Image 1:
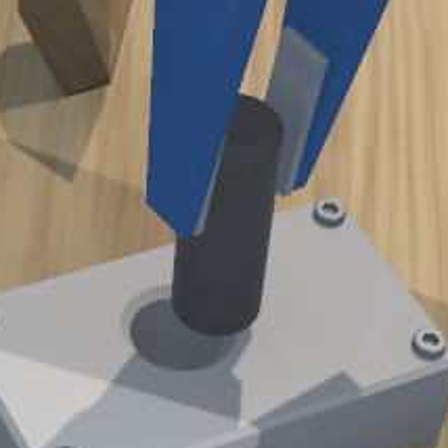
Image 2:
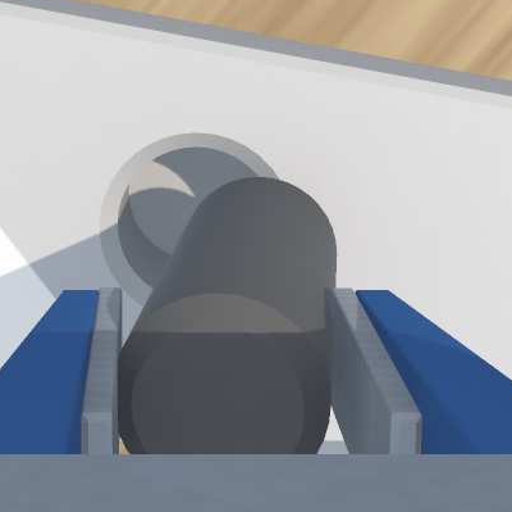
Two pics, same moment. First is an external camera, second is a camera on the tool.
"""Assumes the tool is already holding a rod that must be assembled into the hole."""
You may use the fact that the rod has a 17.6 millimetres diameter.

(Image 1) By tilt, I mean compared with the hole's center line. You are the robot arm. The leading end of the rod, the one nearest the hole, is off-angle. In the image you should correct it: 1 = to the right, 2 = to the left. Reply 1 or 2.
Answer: 2
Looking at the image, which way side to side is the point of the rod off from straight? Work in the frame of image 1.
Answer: Right
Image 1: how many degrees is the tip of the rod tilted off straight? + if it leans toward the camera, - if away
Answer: -4°
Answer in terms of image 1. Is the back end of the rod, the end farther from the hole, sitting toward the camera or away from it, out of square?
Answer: Toward the camera
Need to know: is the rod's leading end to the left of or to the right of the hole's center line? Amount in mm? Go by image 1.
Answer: right, 6.3 mm
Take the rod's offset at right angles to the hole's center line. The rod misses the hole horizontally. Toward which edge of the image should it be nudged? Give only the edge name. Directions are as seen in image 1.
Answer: left
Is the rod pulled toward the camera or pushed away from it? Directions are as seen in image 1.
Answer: pushed
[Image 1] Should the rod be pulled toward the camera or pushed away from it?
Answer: pulled
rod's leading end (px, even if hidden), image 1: (215, 307)
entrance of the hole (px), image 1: (178, 327)
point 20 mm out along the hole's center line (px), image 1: (191, 256)
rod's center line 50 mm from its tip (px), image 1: (234, 129)
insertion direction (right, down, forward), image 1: [-0.13, 0.69, 0.72]
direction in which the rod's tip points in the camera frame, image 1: [-0.06, 0.65, 0.76]
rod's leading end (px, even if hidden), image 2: (260, 248)
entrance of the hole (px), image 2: (196, 229)
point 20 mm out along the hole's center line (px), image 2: (192, 272)
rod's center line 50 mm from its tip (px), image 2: (219, 399)
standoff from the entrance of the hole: 2.9 mm
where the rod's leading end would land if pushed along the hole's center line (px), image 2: (259, 242)
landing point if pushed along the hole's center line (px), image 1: (213, 317)
